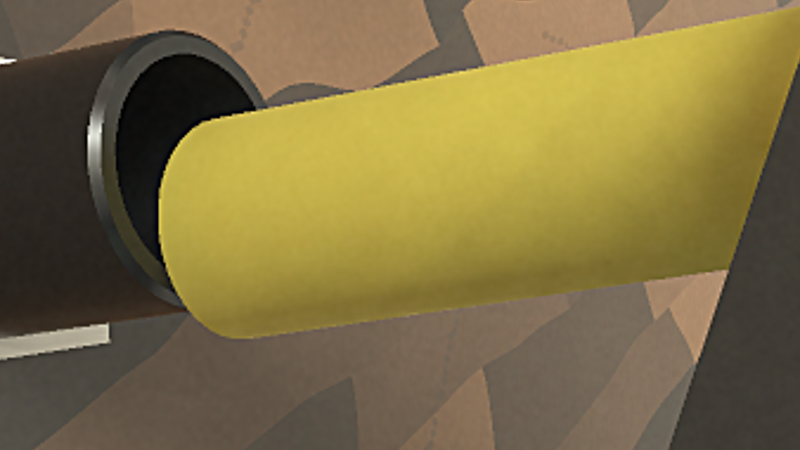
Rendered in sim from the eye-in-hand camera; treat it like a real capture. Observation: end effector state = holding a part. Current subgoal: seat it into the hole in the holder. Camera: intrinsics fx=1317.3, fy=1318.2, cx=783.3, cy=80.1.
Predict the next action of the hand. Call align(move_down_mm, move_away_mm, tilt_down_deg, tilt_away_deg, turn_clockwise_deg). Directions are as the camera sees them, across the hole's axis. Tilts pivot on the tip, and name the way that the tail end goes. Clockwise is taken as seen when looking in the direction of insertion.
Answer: align(-3.7, -2.0, 0, 0, 0)
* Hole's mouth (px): (201, 166)
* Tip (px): (237, 227)
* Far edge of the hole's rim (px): (272, 157)
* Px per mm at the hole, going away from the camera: 12.1
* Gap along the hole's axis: 0 mm
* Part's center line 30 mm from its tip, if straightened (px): (734, 146)
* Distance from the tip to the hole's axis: 4 mm
